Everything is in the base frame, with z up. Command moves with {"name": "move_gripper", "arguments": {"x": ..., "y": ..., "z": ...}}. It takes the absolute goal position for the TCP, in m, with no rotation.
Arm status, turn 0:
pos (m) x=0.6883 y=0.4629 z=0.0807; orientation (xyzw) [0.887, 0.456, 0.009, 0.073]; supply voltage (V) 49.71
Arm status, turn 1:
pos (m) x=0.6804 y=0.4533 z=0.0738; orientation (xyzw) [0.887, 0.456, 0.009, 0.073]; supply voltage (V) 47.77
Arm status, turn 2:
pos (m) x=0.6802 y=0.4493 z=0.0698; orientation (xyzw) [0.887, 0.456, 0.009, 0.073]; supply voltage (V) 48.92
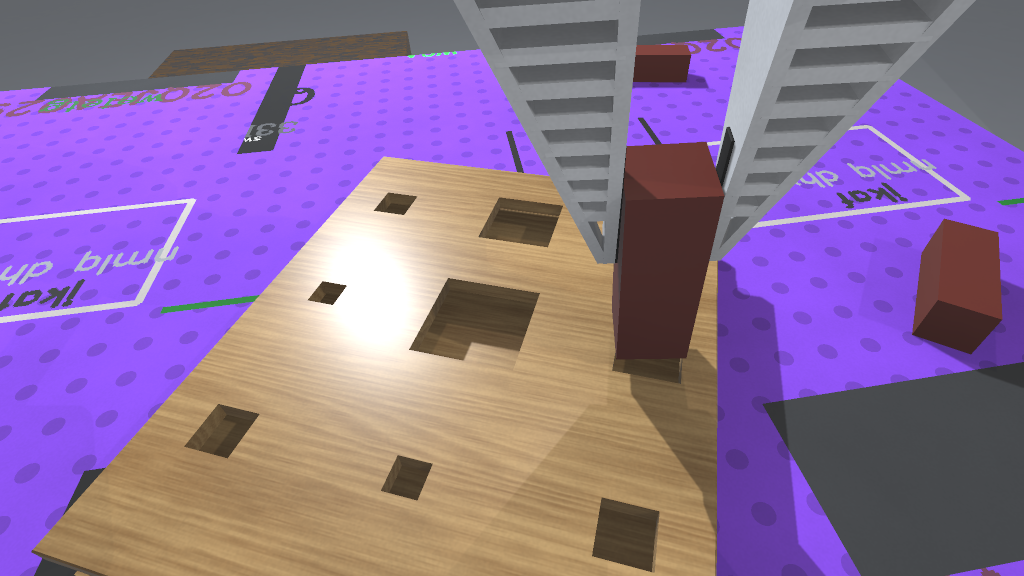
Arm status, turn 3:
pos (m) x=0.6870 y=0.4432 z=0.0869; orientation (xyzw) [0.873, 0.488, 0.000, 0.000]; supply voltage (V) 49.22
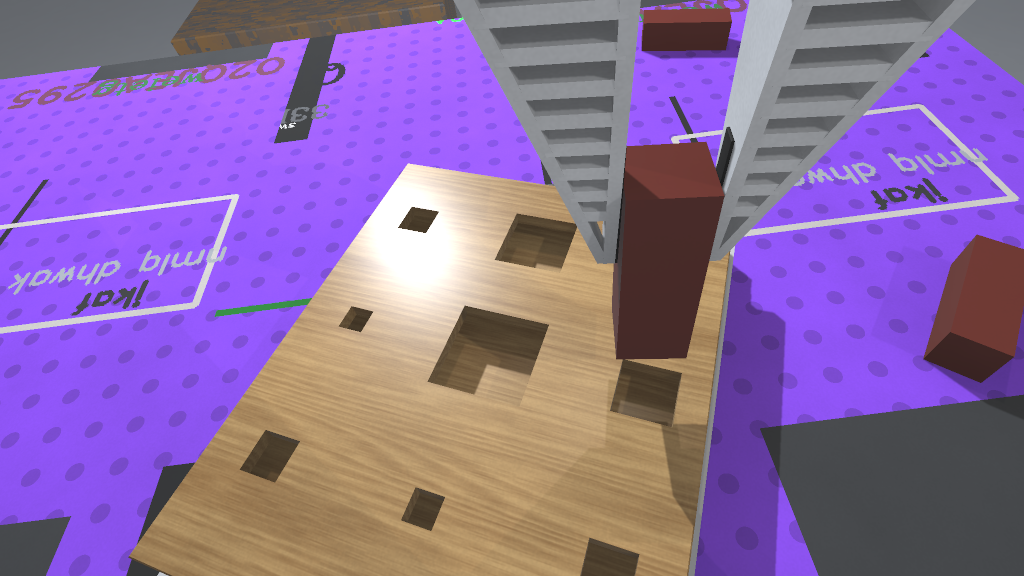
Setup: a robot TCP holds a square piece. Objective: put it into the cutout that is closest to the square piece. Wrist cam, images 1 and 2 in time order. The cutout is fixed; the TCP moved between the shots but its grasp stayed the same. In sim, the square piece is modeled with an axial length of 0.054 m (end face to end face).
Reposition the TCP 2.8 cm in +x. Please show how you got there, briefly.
Now at x=0.6870 y=0.4432 z=0.0869
Move by x=0.0280 y=0.0000 z=0.0000
x: 0.6870 + 0.0280 = 0.7150
y: 0.4432 + 0.0000 = 0.4432
z: 0.0869 + 0.0000 = 0.0869
Answer: {"name": "move_gripper", "arguments": {"x": 0.7150, "y": 0.4432, "z": 0.0869}}

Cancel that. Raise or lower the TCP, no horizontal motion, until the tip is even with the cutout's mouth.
{"name": "move_gripper", "arguments": {"x": 0.6870, "y": 0.4432, "z": 0.0625}}

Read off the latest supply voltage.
49.22 V

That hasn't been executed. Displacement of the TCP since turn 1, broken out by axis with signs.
x=0.0066 y=-0.0101 z=0.0131
